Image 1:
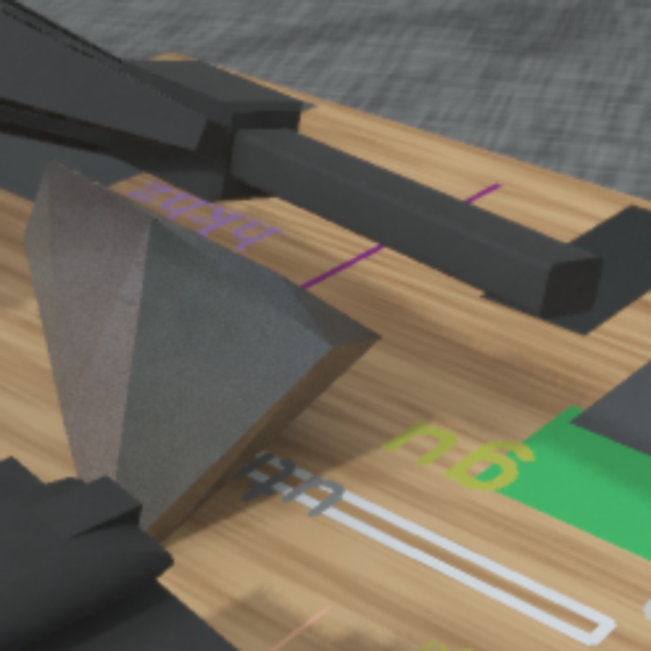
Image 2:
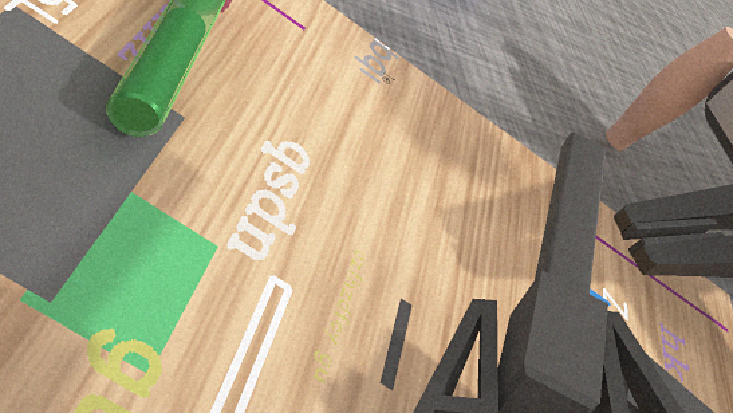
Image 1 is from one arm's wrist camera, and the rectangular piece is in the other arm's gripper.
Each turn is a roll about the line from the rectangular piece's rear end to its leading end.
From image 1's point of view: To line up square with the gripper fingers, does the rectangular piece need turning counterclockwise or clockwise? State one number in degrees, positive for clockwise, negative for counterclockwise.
20
